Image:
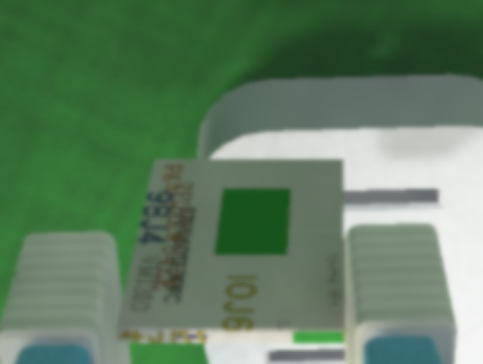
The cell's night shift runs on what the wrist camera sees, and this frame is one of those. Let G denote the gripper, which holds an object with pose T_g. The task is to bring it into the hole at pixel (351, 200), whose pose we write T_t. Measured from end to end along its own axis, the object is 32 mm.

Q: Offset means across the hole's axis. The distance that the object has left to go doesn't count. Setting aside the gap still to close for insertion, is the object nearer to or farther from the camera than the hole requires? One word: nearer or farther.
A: nearer
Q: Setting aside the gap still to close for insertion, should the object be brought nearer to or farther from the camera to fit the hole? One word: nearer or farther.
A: farther
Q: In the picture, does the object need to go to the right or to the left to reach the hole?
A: It needs to go to the right.
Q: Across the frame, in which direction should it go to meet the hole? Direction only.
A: right
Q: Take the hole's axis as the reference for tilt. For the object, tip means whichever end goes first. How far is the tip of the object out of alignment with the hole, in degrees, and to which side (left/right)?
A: 2.9 degrees, right
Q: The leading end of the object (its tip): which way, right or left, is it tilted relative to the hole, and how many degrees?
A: Right, 2.9°
